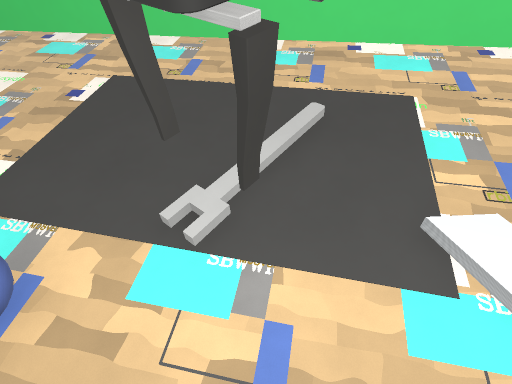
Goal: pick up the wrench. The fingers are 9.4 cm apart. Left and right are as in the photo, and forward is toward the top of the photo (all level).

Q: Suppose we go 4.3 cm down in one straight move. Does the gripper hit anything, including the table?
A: No
